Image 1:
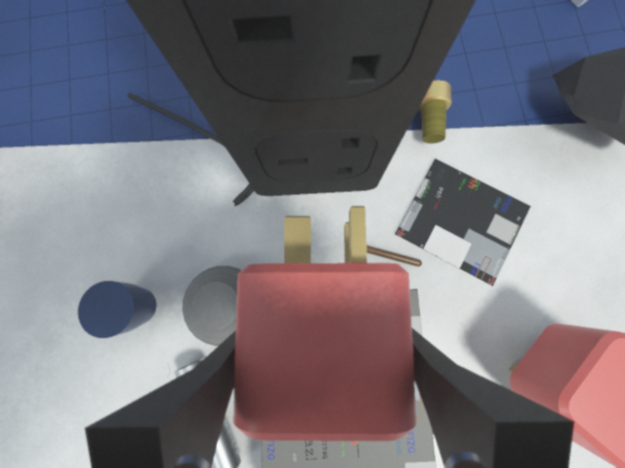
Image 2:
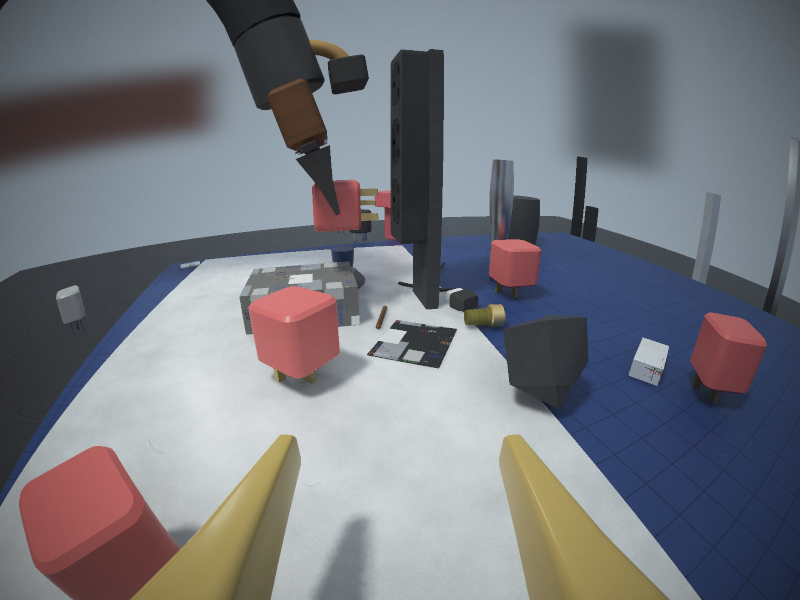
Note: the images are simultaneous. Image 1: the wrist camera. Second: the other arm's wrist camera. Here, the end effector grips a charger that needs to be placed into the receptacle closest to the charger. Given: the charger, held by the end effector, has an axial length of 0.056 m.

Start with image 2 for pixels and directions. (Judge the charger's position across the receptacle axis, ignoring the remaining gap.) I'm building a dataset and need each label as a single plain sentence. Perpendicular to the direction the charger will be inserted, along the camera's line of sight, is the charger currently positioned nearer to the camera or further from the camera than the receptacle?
It is positioned nearer to the camera.
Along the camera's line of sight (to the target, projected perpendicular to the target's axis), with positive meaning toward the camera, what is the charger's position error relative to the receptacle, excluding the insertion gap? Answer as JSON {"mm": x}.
{"mm": 0.7}
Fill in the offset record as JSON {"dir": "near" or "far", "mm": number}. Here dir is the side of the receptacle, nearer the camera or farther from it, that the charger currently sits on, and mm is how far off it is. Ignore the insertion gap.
{"dir": "near", "mm": 0.7}
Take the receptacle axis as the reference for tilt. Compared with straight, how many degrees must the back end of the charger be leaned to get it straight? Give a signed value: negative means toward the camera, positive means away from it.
-3°
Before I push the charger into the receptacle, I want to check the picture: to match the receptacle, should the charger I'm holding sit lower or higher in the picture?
higher
